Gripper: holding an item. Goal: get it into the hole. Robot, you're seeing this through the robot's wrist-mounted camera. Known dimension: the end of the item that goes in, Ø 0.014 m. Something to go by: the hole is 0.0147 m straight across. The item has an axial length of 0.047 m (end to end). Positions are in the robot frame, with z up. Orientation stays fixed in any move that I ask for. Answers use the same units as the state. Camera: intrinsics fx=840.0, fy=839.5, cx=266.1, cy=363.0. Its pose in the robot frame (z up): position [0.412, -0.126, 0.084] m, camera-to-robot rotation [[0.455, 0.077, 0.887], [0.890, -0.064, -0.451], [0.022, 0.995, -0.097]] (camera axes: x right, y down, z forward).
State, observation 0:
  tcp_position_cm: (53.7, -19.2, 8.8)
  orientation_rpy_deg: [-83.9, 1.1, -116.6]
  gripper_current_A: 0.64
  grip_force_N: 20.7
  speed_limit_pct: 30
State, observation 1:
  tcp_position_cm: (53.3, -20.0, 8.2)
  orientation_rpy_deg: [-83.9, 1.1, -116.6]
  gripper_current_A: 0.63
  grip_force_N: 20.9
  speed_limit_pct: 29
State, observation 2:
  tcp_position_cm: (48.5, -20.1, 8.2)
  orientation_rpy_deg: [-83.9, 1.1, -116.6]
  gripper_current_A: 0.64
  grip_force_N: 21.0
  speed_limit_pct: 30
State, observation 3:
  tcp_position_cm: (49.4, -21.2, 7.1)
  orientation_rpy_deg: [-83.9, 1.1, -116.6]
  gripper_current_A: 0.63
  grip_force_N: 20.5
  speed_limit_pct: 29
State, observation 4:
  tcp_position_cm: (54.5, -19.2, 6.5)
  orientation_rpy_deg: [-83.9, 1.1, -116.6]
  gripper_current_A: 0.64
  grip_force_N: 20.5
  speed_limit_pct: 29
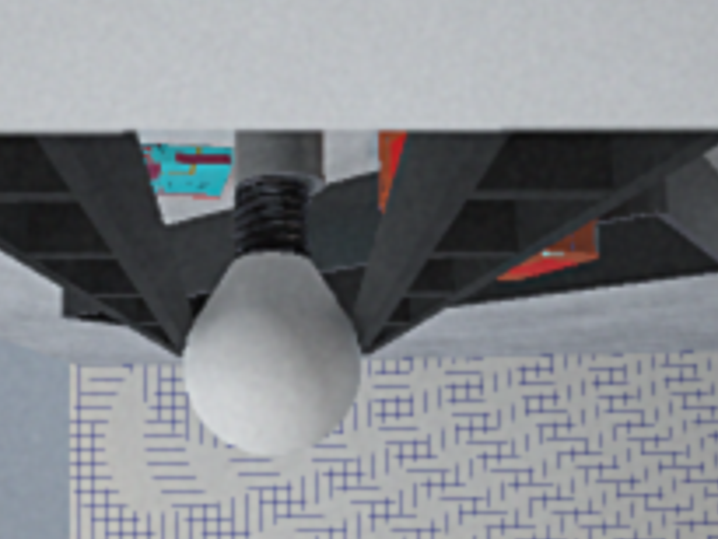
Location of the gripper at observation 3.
(49.4, -21.2, 7.1)
